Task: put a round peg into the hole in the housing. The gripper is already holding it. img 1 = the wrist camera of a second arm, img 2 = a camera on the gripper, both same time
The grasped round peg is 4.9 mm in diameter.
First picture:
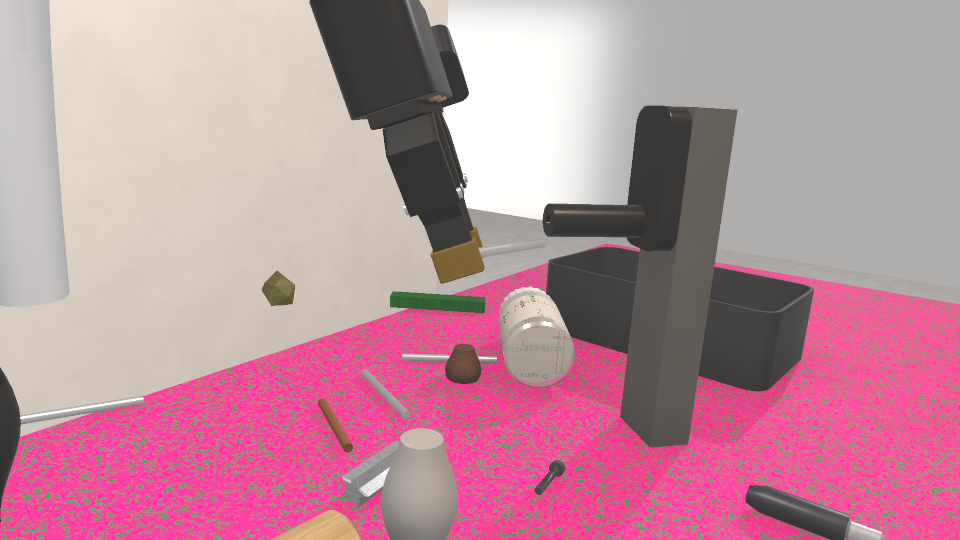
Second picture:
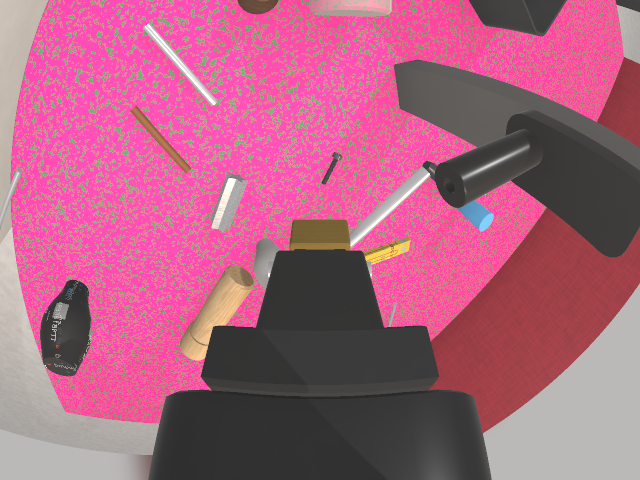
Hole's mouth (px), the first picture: [548, 220]
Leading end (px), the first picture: [543, 242]
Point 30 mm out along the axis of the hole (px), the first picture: [492, 219]
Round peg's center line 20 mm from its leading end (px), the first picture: [515, 247]
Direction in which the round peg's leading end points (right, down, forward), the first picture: [0.76, -0.14, 0.63]
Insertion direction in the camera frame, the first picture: [0.97, 0.00, 0.25]
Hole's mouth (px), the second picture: [449, 186]
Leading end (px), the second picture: [425, 171]
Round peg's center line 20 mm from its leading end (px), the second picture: [387, 206]
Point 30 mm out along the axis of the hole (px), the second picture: [377, 220]
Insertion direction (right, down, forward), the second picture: [0.90, -0.42, 0.10]
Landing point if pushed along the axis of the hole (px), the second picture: [428, 170]
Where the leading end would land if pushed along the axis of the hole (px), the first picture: [546, 242]
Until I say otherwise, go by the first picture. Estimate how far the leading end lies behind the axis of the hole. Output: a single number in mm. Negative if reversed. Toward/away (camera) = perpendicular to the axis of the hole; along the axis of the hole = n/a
2.5
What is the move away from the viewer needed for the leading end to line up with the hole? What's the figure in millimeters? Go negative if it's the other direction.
-2.5
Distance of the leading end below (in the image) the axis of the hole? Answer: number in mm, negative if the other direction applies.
11.7
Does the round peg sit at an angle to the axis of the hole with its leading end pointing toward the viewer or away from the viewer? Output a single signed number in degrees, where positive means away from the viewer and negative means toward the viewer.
25.4
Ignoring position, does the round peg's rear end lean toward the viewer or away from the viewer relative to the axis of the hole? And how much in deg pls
Toward, 25.4°
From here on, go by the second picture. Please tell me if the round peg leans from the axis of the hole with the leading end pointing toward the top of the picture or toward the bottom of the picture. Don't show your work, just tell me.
Up
